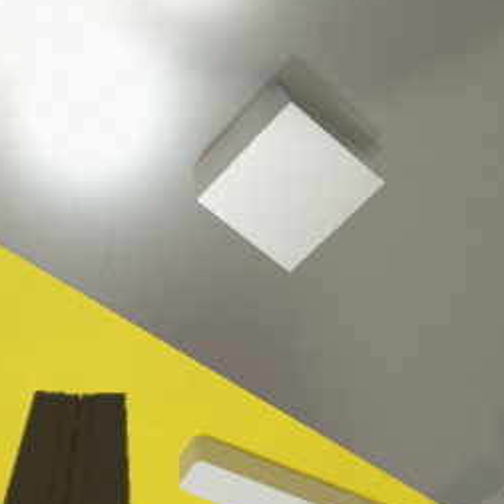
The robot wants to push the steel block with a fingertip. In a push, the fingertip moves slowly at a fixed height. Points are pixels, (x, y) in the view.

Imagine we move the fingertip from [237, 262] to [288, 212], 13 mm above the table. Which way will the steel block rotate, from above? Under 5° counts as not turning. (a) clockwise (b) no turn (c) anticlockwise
c
